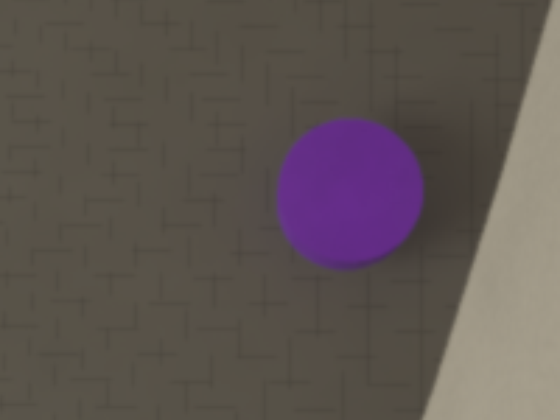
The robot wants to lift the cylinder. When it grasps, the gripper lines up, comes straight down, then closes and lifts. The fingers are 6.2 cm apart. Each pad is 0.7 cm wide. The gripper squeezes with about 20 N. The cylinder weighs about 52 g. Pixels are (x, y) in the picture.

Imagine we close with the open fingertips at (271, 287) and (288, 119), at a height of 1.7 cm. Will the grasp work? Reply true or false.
false
